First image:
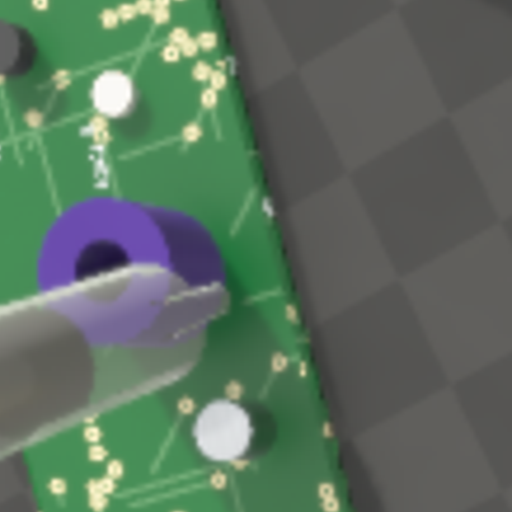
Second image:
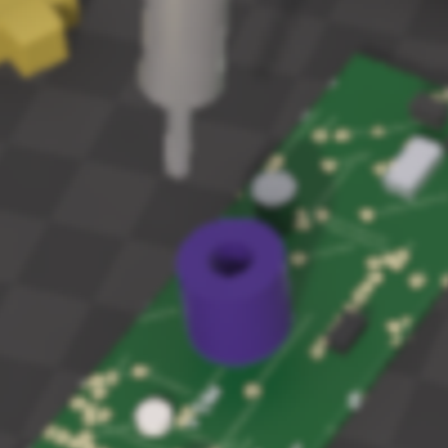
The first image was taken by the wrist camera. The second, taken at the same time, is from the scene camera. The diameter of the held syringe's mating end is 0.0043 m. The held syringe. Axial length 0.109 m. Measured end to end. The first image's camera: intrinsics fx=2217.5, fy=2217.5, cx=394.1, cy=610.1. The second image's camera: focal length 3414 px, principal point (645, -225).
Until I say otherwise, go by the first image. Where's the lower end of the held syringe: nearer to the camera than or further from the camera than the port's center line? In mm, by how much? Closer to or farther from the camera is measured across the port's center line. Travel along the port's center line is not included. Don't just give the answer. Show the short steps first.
The first image: tip at (216, 299), port at (103, 271)
The second image: tip at (177, 169), port at (230, 259)
Let g be the gap along the axis, d the offset away from the first image's camera, and s the offset downward in the first image
s ≈ 1.8 mm
In the first image it looks -12.8 mm out along the axis: 0.44 g + 0.9 d - 0.01 s = -12.8
In the second image it looks 15.7 mm out along the axis: 0.66 g - 0.67 d + 0.35 s = 15.7
Solving: g = 5.6 mm, d = -17.0 mm
Answer: Nearer, 17.0 mm
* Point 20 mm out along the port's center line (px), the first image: (21, 261)
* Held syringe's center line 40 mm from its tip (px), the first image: (52, 361)
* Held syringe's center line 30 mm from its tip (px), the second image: (184, 24)
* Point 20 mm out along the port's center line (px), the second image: (217, 175)
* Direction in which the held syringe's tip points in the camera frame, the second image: [-0.12, 0.82, 0.56]
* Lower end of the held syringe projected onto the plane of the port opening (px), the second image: (180, 192)
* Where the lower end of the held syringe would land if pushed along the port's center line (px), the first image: (235, 301)
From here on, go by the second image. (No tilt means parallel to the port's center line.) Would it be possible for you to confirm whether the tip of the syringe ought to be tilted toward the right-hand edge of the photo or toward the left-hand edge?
It ought to be tilted toward the right-hand edge.
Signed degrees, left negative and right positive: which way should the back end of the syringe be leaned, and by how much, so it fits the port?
-9°
